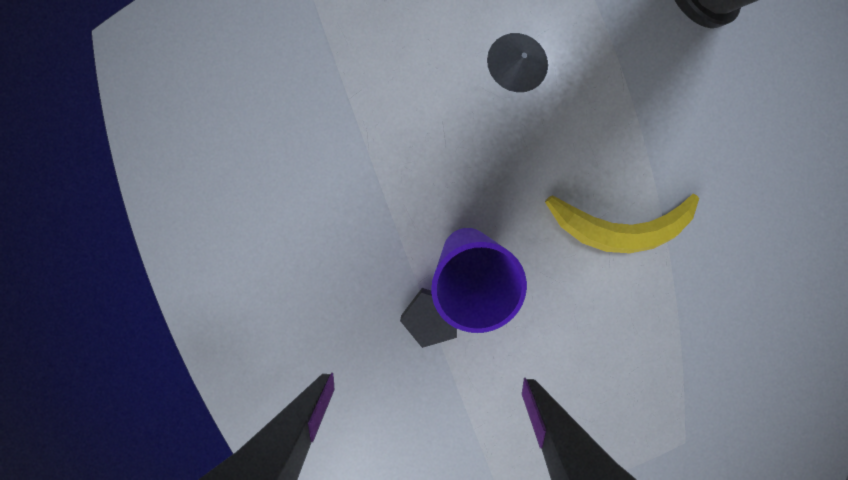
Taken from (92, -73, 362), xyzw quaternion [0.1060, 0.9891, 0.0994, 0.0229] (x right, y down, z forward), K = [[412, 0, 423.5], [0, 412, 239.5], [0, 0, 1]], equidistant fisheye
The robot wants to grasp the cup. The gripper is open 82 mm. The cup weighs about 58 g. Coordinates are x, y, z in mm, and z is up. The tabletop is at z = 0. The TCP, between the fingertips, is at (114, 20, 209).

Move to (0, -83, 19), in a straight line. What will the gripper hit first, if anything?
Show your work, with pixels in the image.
Path of the gripper's tip: (428, 386) to (538, 123)
Height above the table: 209 mm to 19 mm
Nothing is in the way.
Answer: Nothing
